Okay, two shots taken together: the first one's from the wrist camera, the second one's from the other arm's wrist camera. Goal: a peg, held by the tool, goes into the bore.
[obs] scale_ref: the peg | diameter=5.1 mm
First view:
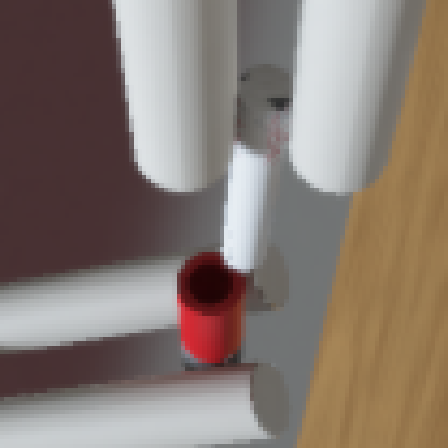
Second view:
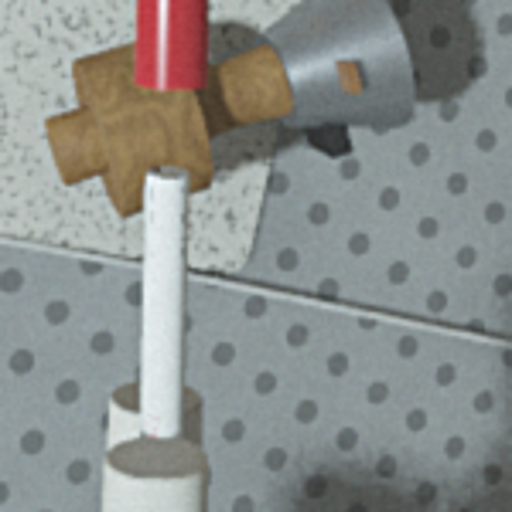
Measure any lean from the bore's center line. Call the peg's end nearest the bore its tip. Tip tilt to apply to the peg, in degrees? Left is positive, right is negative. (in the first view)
-2°

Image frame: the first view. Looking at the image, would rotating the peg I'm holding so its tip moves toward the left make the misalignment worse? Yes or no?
Yes
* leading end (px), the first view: [245, 249]
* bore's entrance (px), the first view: [210, 283]
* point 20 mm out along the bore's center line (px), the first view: [208, 219]
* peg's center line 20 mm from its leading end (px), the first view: [254, 177]
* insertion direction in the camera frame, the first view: [-0.03, 0.45, 0.89]
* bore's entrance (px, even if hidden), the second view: [171, 83]
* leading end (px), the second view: [168, 172]
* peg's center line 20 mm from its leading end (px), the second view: [164, 339]
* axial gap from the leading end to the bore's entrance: 11.3 mm
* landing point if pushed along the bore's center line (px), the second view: [170, 77]
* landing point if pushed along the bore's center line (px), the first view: [243, 283]

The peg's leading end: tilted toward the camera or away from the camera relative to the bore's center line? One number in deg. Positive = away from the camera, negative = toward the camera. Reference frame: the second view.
-2

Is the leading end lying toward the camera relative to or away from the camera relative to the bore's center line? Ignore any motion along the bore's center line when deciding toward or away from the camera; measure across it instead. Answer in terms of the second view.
away
